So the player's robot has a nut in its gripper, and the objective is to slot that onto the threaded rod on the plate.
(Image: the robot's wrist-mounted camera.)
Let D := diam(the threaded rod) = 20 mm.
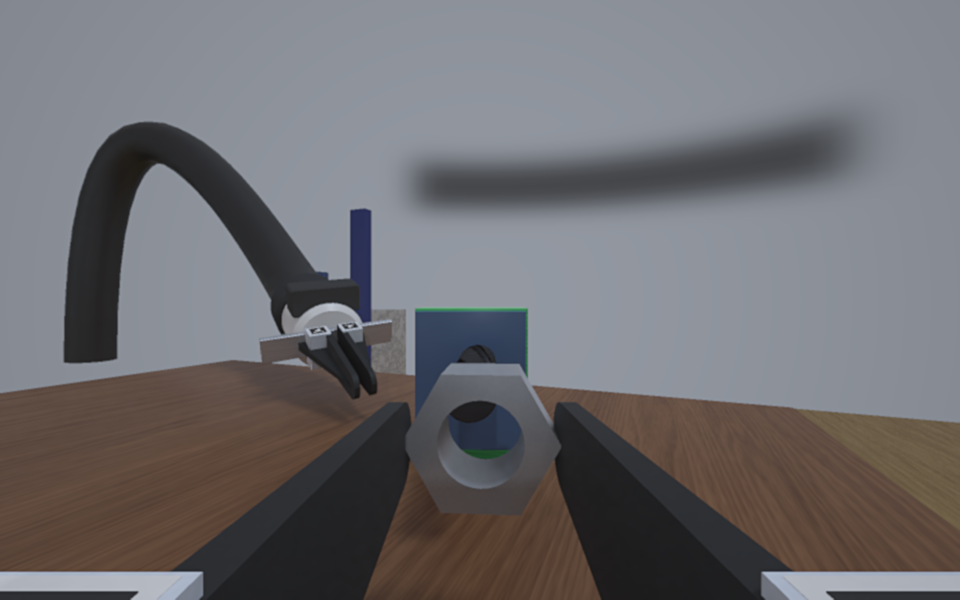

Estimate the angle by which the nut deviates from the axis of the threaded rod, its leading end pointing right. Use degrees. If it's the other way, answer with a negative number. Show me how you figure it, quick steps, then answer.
Leading end at [485, 422]
10 mm back along its center line: [482, 434]
If it were straight, that would be at [484, 434]
The difference has a component of 1.7 px left
At about 4.03 px/mm, that's 1.7 / 4.03 = 0.4 mm
Its rear end leans asin(0.4 / 10) = 2° that way, so its leading end points right
=> 2
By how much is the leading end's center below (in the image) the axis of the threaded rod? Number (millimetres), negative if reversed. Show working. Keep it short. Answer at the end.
Leading end at [485, 422], threaded rod at [469, 395]
Gap along the axis ≈ 28.4 mm
Pushed straight on, it lands at [486, 396]
Its miss has a component of 1.2 px toward the bottom of the picture
Scale that way ≈ 2.9 px/mm
Offset = 1.2 / 2.9 = 0.4 mm
=> 0.4
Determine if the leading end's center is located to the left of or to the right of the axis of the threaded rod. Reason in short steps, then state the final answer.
Leading end at [485, 422], threaded rod at [469, 395]
Gap along the axis ≈ 28.4 mm
Pushed straight on, it lands at [486, 396]
Its miss has a component of 17.1 px right
Scale that way ≈ 2.9 px/mm
Offset = 17.1 / 2.9 = 5.9 mm
=> Right
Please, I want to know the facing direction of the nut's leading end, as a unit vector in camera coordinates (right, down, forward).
[0.07, 0.00, 1.00]
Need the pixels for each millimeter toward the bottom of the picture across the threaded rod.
2.9
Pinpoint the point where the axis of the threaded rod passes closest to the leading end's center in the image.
[463, 420]
